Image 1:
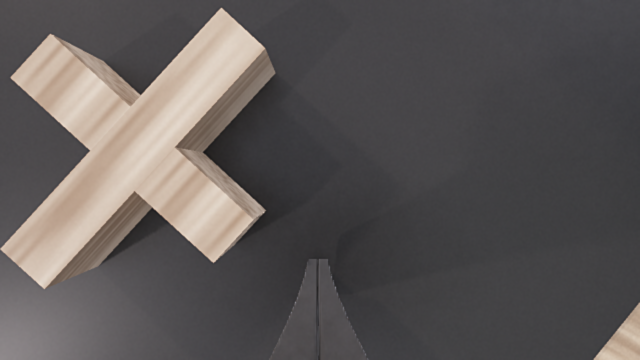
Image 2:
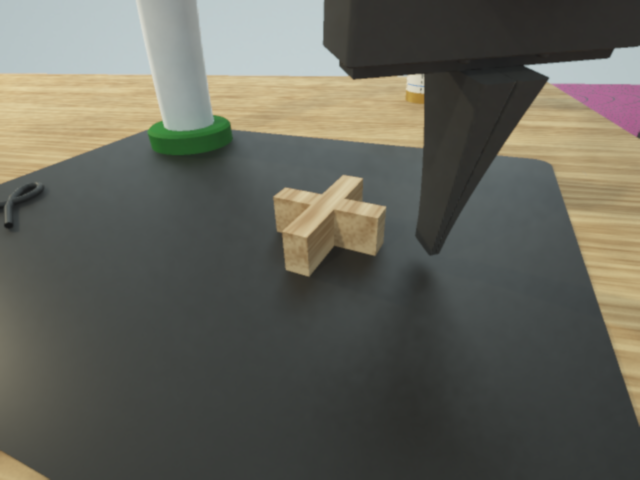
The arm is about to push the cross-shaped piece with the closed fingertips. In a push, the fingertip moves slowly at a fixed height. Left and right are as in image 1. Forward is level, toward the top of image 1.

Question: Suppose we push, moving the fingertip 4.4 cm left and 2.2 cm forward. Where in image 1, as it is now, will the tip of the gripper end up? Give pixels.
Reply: (172, 210)

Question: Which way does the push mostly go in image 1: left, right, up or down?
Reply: left

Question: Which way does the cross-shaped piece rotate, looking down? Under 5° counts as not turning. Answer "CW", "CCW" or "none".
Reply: CW

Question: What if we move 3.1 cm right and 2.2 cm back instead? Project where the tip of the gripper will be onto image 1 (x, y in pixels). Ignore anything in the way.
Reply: (421, 359)

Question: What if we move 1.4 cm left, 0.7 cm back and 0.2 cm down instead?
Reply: (272, 306)

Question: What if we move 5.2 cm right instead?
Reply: (490, 285)

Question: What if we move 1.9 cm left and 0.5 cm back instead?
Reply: (253, 302)

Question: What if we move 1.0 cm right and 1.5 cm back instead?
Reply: (352, 334)
